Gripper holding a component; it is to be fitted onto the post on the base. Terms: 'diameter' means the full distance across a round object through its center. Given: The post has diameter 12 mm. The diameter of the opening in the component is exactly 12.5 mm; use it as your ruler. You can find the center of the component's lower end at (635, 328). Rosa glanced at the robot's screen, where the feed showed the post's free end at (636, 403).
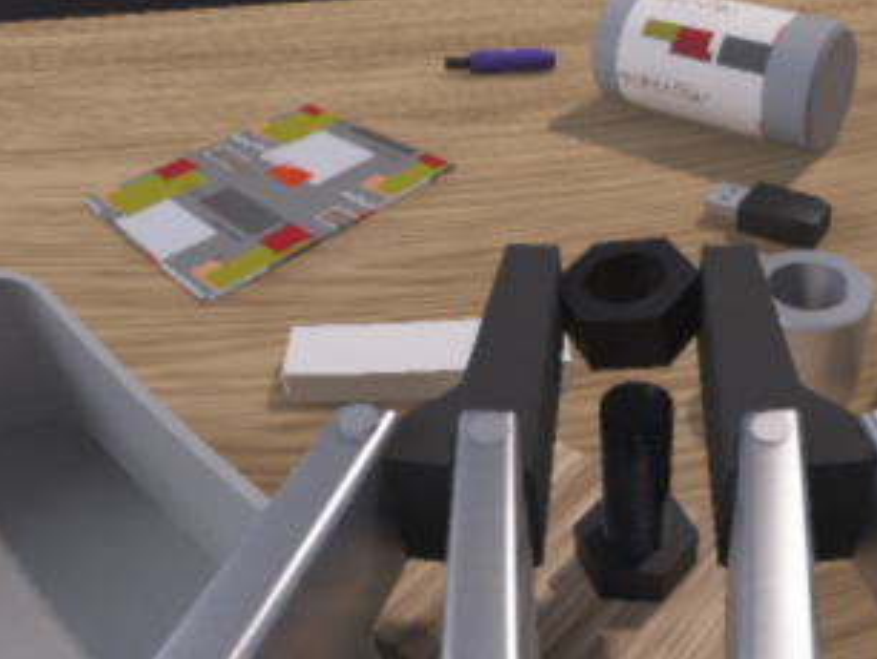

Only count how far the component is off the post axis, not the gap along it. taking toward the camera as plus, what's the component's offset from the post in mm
-5.2 mm

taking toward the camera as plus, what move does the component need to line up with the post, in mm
+5.2 mm

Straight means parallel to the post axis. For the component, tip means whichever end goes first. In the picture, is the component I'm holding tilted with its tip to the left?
No

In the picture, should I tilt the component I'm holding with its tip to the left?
Yes
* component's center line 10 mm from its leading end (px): (625, 278)
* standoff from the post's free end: 11.1 mm
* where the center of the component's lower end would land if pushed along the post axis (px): (635, 381)
